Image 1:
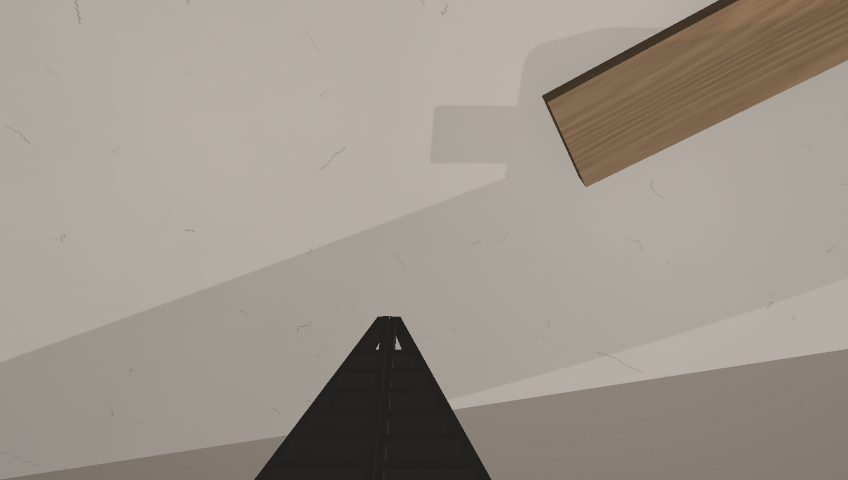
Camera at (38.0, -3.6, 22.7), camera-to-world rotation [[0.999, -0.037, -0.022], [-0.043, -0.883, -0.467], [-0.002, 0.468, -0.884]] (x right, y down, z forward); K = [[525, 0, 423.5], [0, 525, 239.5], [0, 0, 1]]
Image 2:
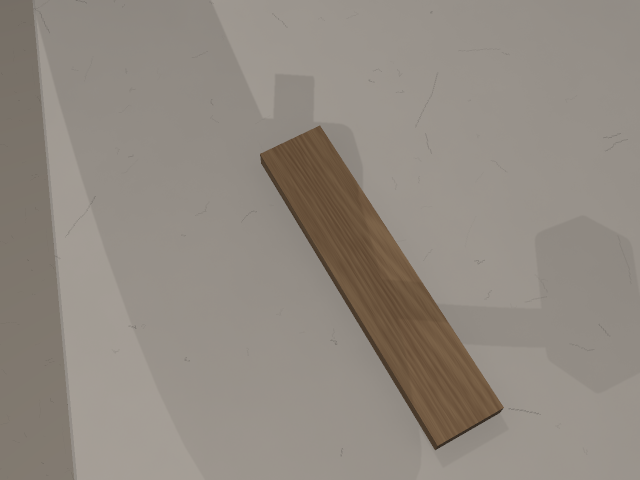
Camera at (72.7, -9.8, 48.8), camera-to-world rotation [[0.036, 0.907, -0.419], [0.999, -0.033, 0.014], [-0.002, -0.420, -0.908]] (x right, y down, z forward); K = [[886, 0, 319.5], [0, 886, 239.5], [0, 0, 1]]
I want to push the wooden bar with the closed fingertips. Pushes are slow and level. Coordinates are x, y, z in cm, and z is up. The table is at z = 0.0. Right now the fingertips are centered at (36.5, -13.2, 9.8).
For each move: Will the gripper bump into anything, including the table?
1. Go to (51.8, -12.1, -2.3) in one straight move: Yes.
